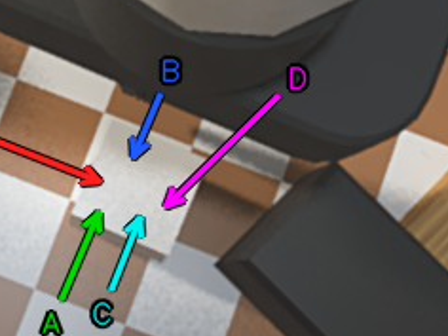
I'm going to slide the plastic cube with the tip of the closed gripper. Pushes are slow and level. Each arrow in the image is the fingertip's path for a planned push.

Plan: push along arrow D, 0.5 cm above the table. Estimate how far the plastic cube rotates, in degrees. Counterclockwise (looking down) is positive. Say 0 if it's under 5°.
-22
